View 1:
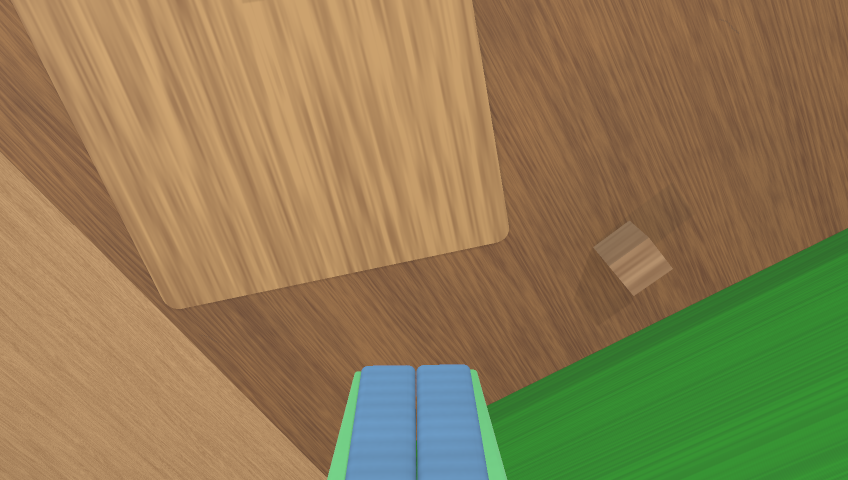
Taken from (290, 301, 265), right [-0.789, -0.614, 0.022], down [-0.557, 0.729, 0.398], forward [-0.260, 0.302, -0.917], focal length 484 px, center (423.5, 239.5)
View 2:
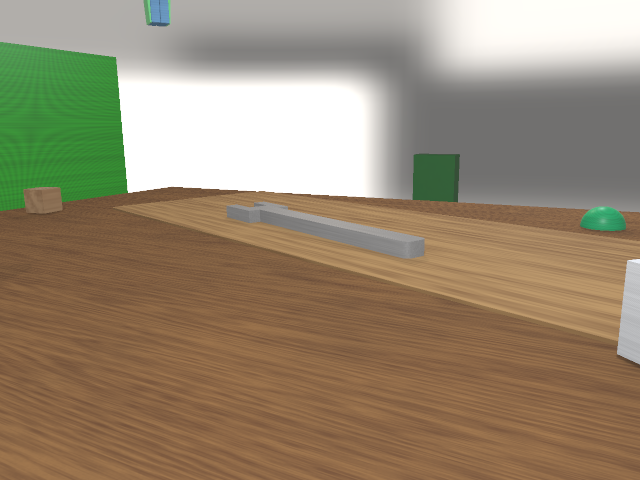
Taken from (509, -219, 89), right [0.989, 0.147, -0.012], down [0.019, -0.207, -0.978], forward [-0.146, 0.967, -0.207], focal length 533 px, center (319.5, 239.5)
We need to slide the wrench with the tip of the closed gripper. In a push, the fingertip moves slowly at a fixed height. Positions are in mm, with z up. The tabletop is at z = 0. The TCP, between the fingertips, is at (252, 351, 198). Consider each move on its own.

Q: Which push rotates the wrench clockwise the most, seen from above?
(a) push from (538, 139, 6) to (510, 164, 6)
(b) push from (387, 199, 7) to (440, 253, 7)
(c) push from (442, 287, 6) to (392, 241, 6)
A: (b)

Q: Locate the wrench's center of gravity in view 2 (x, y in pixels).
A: (306, 223)

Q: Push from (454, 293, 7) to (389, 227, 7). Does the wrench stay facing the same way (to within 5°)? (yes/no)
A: no

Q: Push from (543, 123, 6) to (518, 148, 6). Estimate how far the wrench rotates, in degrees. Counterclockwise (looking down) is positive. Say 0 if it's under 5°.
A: 0

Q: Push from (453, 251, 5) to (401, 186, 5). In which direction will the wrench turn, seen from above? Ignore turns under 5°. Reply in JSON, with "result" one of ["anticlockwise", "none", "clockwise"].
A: {"result": "clockwise"}

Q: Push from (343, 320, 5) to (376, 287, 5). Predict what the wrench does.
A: It slides along with almost no turn.
